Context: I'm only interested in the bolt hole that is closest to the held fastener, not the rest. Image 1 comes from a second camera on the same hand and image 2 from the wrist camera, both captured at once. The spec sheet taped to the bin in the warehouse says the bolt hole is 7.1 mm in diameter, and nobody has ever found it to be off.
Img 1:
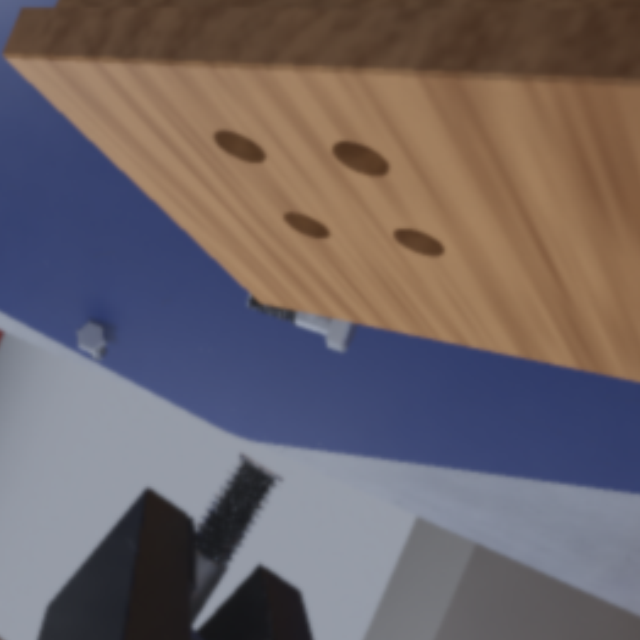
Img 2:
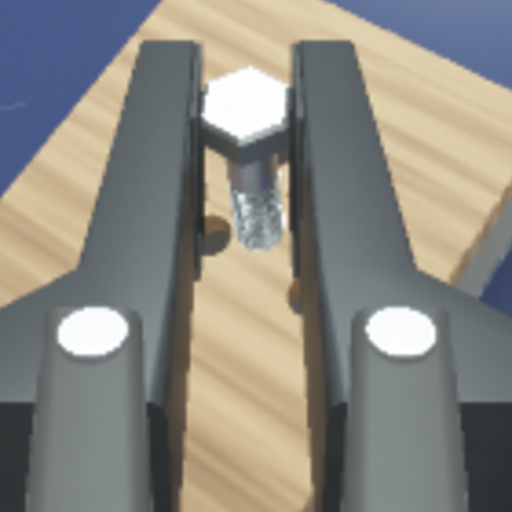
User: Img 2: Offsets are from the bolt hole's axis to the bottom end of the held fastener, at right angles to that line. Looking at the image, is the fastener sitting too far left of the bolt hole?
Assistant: Yes
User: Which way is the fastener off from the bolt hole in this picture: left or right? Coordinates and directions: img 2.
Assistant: left
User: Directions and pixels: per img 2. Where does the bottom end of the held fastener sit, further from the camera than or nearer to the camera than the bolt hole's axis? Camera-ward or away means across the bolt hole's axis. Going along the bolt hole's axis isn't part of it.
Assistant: nearer
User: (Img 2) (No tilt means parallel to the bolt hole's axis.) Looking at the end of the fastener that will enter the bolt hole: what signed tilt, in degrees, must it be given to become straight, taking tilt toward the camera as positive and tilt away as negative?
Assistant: -8°
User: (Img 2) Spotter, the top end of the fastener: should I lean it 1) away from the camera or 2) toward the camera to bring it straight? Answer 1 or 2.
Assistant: 2
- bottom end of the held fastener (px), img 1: [262, 465]
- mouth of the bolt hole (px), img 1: [360, 159]
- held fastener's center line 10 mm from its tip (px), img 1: [214, 541]
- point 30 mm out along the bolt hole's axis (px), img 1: [256, 400]
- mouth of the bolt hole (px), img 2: [310, 296]
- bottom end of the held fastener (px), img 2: [259, 231]
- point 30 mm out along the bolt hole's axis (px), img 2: [283, 218]
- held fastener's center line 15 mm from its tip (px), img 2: [251, 157]
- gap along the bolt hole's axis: 37 mm
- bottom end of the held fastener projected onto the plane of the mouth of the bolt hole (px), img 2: [297, 326]
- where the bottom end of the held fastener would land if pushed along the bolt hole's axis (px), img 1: [395, 157]
